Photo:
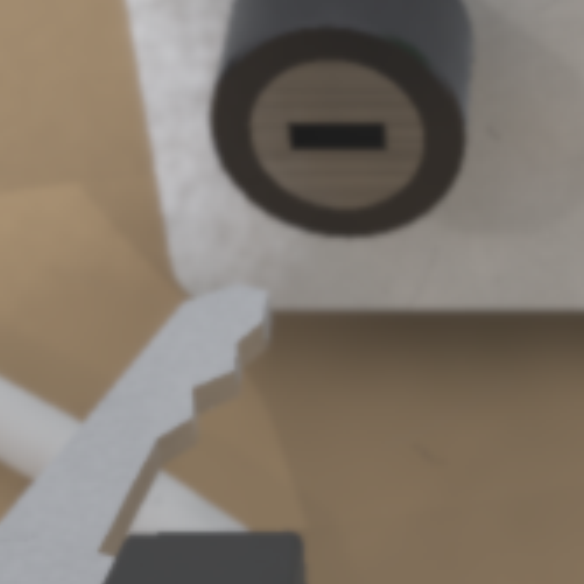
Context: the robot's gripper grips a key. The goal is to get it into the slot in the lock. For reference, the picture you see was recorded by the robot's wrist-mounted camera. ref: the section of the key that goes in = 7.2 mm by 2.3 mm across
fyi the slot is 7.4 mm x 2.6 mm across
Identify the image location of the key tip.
(255, 300)
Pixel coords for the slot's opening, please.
(337, 136)
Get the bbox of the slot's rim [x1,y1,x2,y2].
[287, 121, 387, 150]
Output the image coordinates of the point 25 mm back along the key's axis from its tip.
(60, 544)
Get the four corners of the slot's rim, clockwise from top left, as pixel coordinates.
(287, 121), (385, 121), (387, 150), (290, 150)
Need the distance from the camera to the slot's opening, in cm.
17.9 cm
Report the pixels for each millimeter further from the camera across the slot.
11.0
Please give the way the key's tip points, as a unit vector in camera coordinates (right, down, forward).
[0.35, -0.68, 0.65]
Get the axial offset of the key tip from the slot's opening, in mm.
25.0 mm
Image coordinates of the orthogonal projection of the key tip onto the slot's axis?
(306, 338)
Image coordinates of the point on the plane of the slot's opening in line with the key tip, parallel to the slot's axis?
(291, 100)
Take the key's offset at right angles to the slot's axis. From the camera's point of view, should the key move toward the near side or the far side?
Toward the far side.
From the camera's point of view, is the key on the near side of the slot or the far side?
The near side.
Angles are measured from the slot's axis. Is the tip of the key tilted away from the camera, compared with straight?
No
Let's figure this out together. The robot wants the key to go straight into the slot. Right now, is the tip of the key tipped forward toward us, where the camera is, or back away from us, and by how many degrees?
Forward toward us, 7 degrees.
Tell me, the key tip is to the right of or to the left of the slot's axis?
Left
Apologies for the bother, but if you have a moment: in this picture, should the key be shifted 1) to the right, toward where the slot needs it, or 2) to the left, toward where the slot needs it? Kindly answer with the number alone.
1
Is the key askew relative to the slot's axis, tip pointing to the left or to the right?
Right
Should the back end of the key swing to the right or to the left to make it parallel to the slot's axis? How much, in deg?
Right, 21 degrees
